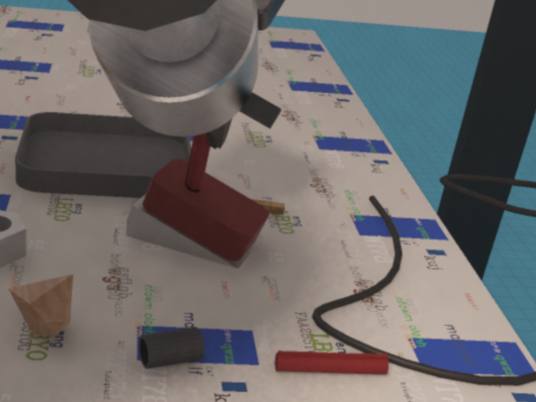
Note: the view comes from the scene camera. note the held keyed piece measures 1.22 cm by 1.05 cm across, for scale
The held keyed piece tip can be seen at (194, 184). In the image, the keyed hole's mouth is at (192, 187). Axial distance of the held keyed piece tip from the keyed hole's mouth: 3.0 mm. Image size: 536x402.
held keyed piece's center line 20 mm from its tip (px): (199, 162)
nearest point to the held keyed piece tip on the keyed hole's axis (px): (194, 184)
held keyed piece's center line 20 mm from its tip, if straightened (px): (205, 160)
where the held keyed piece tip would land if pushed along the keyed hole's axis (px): (193, 187)
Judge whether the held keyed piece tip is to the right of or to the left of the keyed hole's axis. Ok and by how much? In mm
right, 0.1 mm
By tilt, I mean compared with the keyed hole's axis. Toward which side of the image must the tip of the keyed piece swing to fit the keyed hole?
Left
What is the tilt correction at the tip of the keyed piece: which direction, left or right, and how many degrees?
Left, 9°
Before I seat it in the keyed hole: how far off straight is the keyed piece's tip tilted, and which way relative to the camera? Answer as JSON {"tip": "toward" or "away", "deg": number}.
{"tip": "away", "deg": 15}
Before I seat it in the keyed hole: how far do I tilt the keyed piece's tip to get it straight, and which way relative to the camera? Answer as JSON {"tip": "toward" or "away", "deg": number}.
{"tip": "toward", "deg": 15}
